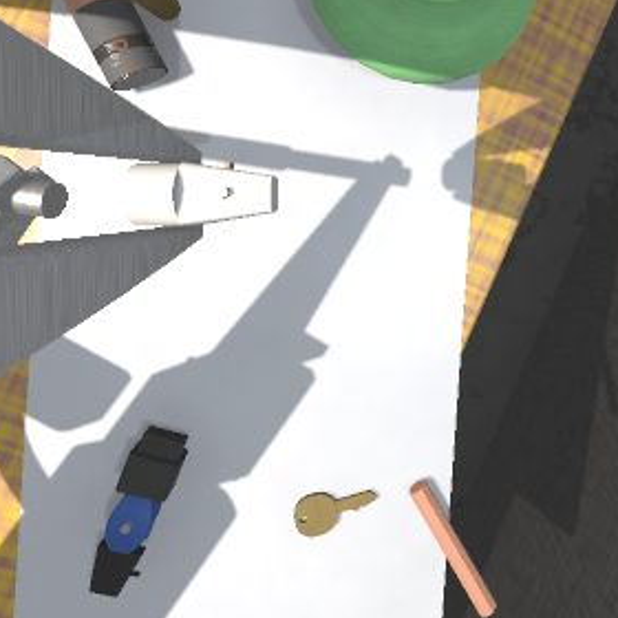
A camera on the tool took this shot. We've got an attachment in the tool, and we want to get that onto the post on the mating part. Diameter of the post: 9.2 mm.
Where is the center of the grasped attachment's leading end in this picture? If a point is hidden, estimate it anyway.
[137, 195]

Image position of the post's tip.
[54, 200]

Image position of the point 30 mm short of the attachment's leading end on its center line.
[260, 194]

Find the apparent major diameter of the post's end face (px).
38 px

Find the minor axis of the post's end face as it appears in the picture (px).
26 px

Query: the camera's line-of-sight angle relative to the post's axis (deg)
56.0 deg

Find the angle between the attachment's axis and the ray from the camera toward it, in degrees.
60.9 deg

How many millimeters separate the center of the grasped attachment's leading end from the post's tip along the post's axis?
18.4 mm

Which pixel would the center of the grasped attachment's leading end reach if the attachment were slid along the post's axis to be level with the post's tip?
[62, 182]

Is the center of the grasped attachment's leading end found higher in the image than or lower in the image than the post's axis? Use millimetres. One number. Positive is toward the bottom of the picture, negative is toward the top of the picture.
-4.7

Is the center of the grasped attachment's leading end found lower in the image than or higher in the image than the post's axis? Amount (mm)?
higher, 4.7 mm

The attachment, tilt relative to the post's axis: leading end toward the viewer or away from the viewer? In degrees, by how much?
away, 1.5 deg
